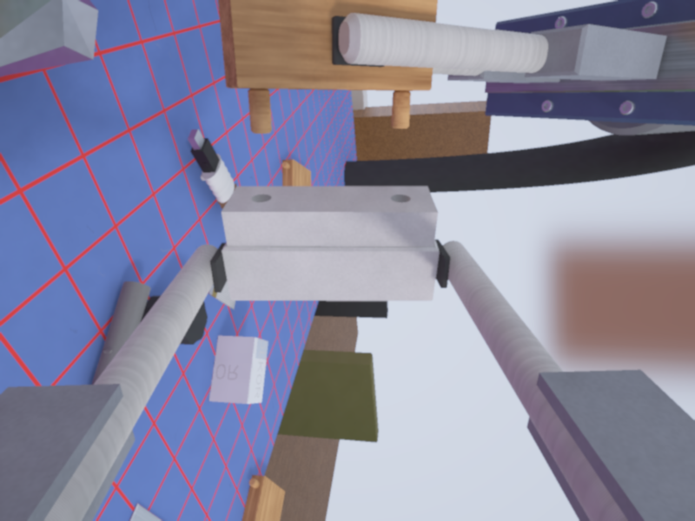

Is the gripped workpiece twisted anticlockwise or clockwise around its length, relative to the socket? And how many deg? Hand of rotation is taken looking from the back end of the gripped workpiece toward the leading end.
Anticlockwise, 29°
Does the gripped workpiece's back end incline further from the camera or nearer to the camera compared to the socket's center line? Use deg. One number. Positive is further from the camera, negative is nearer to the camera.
11
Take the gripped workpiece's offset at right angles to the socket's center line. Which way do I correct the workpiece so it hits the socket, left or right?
left
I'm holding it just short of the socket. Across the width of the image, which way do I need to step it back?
To the left.
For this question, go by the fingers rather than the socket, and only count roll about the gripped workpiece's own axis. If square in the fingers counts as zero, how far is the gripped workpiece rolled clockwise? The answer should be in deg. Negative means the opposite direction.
2
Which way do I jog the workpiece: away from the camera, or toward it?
away
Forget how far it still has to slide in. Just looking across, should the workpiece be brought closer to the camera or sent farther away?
farther away
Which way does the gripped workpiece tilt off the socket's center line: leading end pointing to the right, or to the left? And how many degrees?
Left, 1°
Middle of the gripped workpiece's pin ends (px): (336, 130)
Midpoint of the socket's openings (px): (330, 198)
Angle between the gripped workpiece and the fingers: 90°
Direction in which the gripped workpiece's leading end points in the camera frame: [-0.01, 0.93, 0.36]
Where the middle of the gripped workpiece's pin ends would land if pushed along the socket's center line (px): (337, 201)
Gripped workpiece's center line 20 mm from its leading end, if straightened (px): (335, 52)
